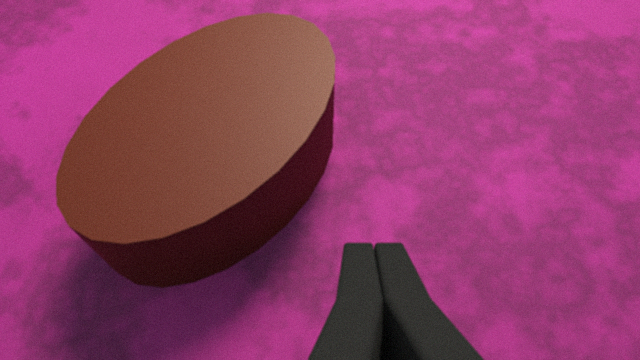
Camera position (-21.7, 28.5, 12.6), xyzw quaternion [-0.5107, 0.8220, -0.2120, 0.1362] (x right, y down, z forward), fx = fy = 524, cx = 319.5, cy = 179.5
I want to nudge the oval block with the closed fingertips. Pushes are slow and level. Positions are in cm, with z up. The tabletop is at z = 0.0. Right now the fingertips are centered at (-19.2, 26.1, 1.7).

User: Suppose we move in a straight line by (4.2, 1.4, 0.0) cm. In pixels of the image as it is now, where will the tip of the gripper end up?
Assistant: (237, 164)

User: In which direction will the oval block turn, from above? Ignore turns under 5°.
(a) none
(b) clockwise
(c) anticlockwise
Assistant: a
